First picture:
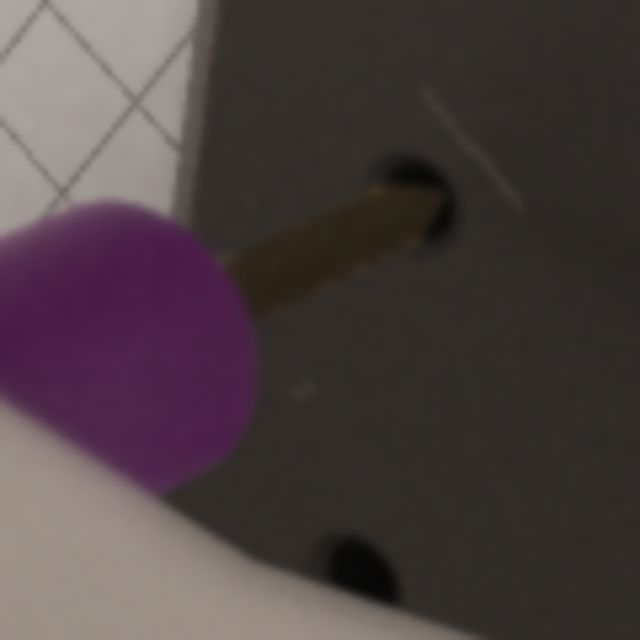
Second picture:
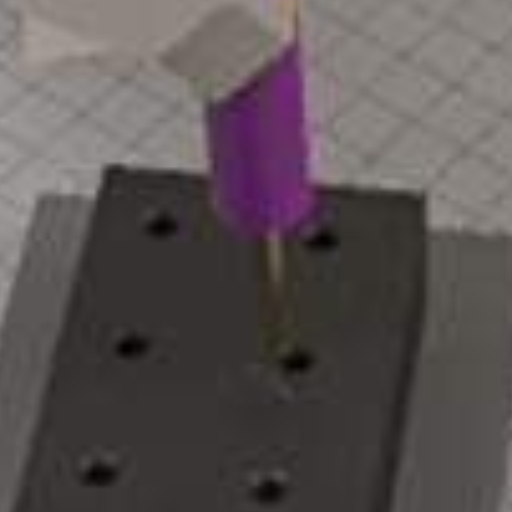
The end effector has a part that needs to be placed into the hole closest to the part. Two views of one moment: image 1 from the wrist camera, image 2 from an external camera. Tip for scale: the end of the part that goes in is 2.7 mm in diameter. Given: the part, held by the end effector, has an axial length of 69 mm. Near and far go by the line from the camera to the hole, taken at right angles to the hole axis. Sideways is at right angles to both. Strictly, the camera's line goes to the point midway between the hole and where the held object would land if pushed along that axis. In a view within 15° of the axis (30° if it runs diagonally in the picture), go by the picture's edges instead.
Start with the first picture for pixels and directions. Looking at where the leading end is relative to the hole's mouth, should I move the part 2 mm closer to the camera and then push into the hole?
No. That move goes the wrong way. Shift the part 2 mm farther from the camera. Then push it straight in.
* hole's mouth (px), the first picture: (410, 205)
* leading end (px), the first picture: (440, 195)
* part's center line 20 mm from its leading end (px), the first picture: (192, 311)
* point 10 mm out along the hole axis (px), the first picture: (288, 254)
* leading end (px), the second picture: (277, 359)
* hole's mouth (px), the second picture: (296, 358)
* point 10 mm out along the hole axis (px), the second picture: (292, 294)
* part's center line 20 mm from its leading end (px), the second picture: (264, 226)
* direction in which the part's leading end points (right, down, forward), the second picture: [0.02, 0.67, 0.74]
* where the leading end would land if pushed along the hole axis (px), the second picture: (277, 365)
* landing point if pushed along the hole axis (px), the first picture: (452, 190)

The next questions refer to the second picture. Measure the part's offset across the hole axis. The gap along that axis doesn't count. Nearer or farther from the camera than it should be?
nearer

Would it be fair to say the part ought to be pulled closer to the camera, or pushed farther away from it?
pushed
